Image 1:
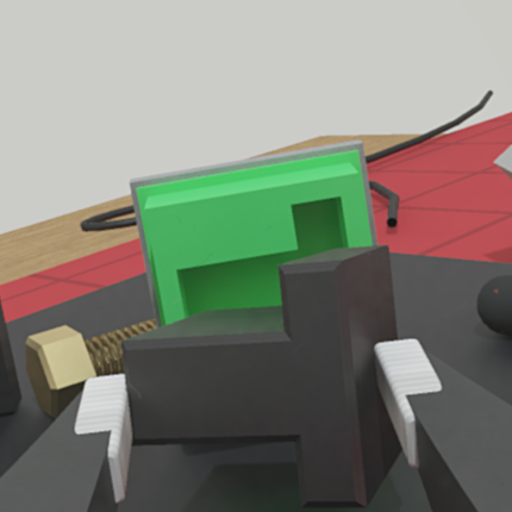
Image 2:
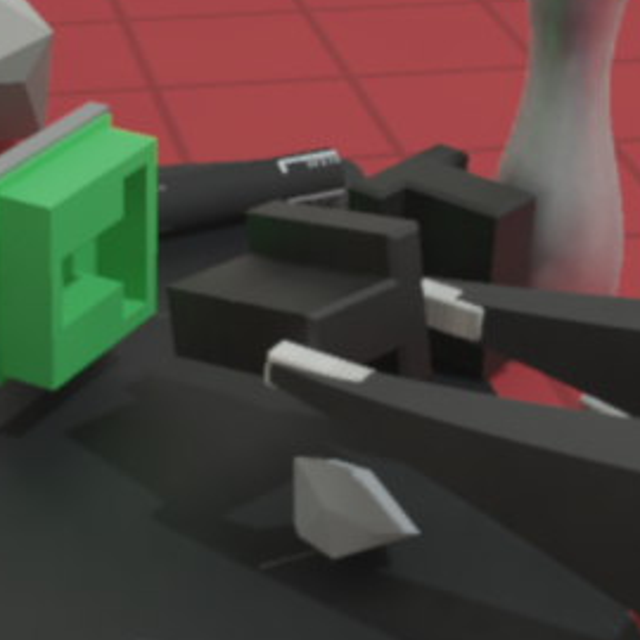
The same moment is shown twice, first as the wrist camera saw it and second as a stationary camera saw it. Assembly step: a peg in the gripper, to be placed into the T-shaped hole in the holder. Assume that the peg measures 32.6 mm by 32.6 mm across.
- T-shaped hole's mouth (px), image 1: [268, 294]
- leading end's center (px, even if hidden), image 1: [303, 346]
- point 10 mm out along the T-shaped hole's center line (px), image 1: [271, 308]
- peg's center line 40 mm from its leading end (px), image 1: [236, 388]
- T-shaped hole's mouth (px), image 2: [105, 262]
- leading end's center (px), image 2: [224, 296]
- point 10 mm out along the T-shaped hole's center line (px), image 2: [146, 274]
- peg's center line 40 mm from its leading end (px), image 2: [368, 326]
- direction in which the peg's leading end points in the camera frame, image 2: [-0.66, -0.16, 0.74]
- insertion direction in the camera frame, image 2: [-0.85, -0.25, 0.46]
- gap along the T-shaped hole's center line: 26.1 mm
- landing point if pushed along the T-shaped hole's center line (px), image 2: [116, 267]
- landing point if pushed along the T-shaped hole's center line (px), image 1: [291, 304]
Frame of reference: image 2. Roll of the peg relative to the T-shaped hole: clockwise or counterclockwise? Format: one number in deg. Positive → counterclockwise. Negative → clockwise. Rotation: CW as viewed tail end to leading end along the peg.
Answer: -2.5
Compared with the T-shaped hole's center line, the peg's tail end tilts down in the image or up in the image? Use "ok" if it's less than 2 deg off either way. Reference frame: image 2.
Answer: up
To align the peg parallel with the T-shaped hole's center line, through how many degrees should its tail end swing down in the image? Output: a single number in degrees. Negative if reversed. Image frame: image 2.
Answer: 2.5
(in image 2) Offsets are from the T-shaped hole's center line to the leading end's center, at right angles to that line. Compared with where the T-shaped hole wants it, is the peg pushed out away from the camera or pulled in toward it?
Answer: Pushed out
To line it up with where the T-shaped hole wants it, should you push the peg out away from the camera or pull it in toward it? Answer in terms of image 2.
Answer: Pull in
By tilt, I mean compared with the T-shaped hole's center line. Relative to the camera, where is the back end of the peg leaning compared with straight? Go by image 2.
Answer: Toward the camera
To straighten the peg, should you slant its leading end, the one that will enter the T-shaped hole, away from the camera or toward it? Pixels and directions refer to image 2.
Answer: toward
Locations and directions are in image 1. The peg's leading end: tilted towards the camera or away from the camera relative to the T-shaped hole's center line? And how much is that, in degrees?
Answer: away, 13.7 deg
